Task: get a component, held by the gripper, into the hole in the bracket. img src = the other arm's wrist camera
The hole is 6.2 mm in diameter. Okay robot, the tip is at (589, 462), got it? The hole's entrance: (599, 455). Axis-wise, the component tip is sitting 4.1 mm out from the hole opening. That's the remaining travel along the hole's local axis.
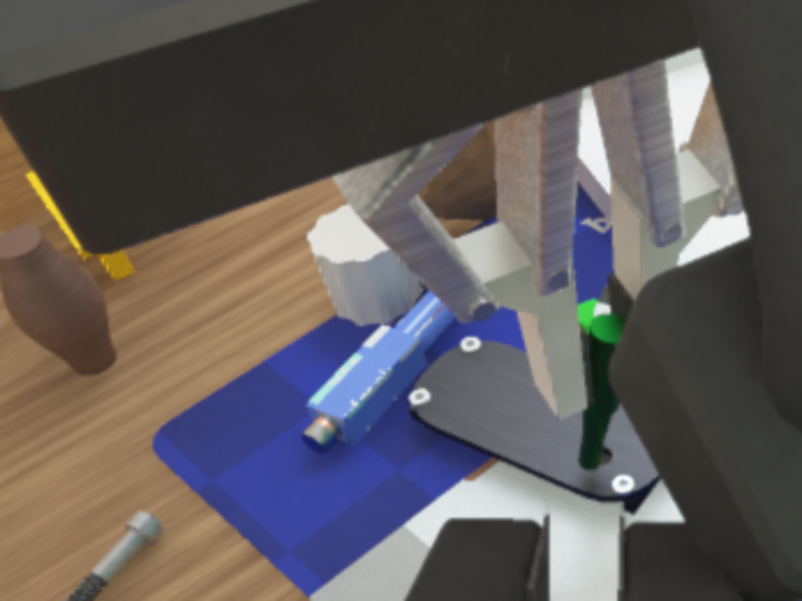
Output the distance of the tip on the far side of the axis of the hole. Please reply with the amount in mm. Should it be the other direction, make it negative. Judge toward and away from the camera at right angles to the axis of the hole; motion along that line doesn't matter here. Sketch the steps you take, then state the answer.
Tip at (589, 462), hole at (599, 455)
Gap along the axis ≈ 4.1 mm
Pushed straight in, it lands at (591, 473)
Its miss has a component of 15.4 px closer to the camera
Scale that way ≈ 3.09 px/mm
Offset = 15.4 / 3.09 = 5.0 mm
Answer: -5.0
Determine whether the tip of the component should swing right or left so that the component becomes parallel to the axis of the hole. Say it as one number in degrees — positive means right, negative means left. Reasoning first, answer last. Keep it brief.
Tip at (589, 462)
30 mm back along its center line: (603, 375)
If it were straight, that would be at (573, 376)
The difference has a component of 30.3 px right
At about 4.53 px/mm, that's 30.3 / 4.53 = 6.7 mm
Its back end leans asin(6.7 / 30) = 13° that way, so its tip points left
Answer: 13
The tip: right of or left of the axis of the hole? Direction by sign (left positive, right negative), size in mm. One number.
2.8
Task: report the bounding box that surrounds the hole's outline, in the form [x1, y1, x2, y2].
[587, 446, 612, 465]
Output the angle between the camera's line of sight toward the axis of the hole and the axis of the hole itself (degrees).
41°
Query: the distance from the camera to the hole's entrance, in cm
28.0 cm
